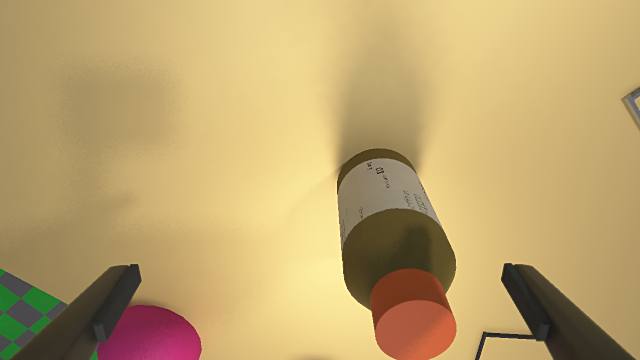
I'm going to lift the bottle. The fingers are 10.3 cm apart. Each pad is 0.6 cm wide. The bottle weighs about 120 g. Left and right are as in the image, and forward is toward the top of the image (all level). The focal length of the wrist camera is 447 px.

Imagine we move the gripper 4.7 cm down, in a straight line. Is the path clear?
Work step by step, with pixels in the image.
Path of the gripper's tip: (321, 271) to (320, 195)
Height above the table: 12.8 cm to 8.1 cm
Nothing is in the way.
Answer: Yes
